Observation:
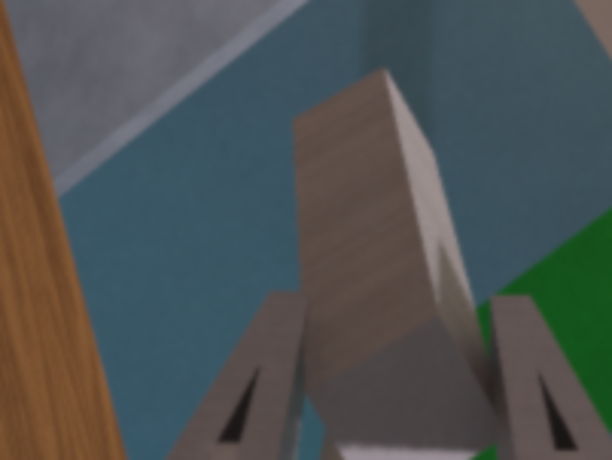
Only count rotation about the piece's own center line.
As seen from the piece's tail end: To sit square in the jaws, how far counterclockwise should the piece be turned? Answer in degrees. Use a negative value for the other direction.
-29.2
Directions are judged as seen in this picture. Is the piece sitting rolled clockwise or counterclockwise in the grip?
Counterclockwise
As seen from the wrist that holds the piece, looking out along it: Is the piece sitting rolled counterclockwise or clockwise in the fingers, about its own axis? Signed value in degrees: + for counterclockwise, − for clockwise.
29.2
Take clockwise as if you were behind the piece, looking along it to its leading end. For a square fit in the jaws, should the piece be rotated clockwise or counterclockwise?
Clockwise
